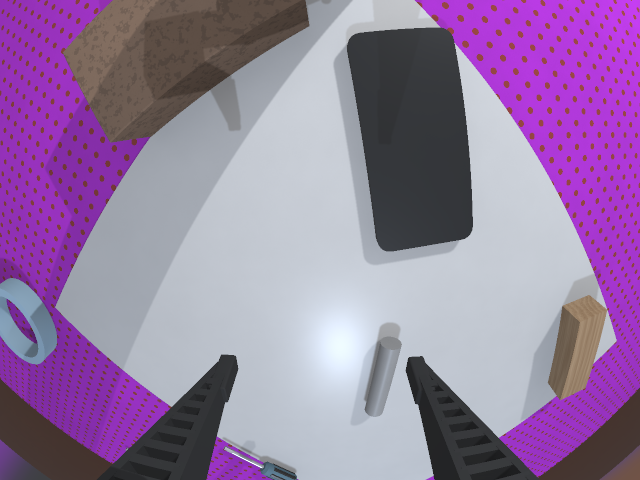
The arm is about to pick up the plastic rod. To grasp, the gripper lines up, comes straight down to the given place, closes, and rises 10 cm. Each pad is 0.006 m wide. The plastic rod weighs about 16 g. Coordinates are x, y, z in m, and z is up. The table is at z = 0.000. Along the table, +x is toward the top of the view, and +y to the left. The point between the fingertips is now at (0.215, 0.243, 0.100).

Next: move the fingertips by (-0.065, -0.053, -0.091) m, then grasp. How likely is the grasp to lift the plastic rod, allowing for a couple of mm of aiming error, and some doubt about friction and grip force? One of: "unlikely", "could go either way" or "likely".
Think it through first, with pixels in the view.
Open fingertips: (343, 349) and (435, 346)
Their height above the table: 0.008 m
Way in: clear.
The fingers overlap it by 0.009 m from their tips.
Width at the pads: 0.016 m
Once gripped, the pads press on it about 5° from head-on.
Weight: about 16 g
Center of mass: (382, 379), 0.033 m horizontally from the middle of where it's gripped
The pads can hold that.
Answer: likely
